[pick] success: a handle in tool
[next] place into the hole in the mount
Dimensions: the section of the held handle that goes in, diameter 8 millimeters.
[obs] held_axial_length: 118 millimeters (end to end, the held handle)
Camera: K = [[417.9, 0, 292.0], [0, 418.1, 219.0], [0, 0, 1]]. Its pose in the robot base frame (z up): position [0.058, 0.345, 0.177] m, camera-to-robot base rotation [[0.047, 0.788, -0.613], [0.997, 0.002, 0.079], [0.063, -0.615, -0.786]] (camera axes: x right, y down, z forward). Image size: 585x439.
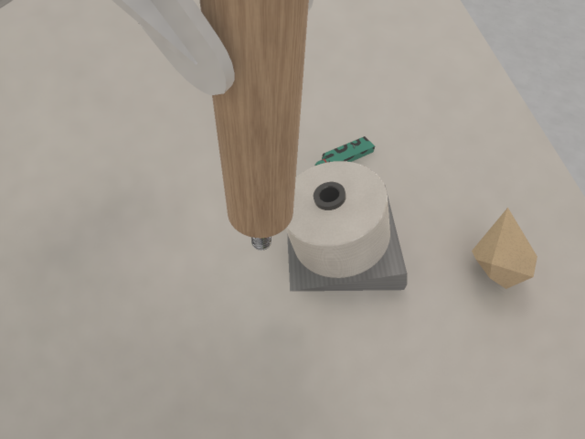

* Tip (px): [261, 242]
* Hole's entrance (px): [329, 193]
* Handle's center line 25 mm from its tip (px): [260, 202]
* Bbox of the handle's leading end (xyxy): [251, 234, 271, 250]
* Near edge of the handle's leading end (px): [263, 250]
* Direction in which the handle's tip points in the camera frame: [-0.04, 0.59, 0.80]
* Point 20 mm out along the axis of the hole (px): [321, 163]
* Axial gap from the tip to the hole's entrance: 12 mm
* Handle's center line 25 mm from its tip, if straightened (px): [241, 203]
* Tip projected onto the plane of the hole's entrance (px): [269, 258]
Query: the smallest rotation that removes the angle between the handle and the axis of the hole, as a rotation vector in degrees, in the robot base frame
[15, -2, 0]
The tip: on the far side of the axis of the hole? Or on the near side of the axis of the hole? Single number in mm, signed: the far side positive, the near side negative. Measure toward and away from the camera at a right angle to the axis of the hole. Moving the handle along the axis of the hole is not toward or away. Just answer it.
-22
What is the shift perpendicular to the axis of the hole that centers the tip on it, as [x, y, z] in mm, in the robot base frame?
[-29.0, 27.0, 8.0]
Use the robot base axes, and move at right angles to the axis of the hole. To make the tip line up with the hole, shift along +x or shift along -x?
-x
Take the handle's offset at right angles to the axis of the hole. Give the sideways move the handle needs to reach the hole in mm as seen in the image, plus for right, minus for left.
+34 mm
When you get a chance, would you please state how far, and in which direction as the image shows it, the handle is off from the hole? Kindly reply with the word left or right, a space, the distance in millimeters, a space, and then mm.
left 34 mm
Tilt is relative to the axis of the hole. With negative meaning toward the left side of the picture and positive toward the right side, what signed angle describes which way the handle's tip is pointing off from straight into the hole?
-15°
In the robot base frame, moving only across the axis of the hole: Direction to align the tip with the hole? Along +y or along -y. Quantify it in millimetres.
27 mm +y
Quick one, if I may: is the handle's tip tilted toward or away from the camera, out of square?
Away
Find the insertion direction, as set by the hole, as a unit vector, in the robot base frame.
[0.00, 0.29, -0.96]
